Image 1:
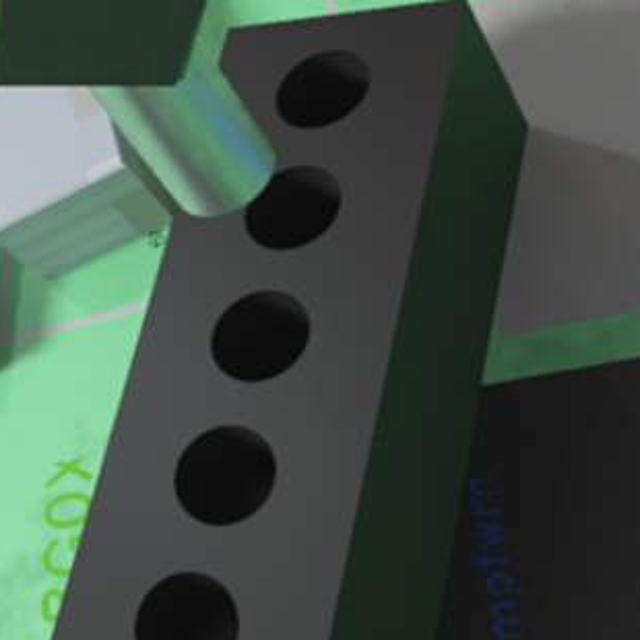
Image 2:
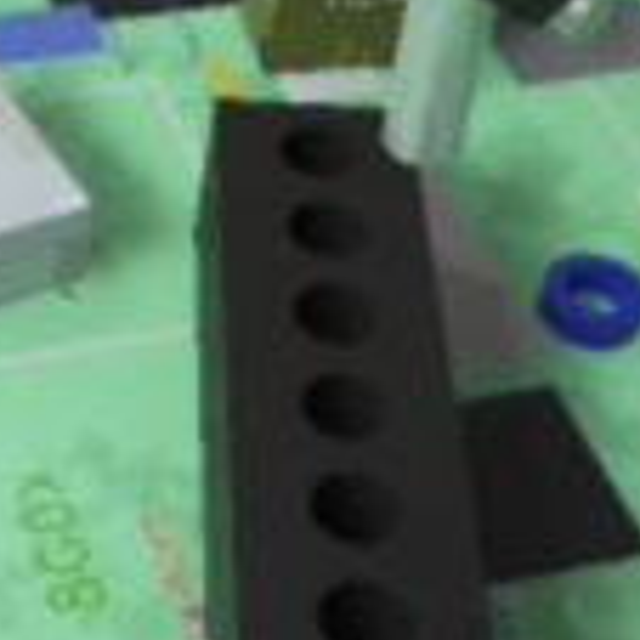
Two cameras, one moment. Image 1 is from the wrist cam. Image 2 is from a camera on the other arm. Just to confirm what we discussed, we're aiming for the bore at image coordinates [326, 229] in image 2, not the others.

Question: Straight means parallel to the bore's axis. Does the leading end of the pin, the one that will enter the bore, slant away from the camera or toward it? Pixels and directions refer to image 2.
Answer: toward
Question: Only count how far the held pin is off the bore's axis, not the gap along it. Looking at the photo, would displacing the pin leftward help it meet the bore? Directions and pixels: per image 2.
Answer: Yes
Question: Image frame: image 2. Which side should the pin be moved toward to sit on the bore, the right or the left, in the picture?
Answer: left
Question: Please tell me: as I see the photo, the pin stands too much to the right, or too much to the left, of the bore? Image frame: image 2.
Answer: Too much to the right
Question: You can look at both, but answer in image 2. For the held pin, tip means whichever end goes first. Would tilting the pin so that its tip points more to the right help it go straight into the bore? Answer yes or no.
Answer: no
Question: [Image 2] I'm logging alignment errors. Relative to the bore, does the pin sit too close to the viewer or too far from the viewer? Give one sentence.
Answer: It sits too close to the viewer.
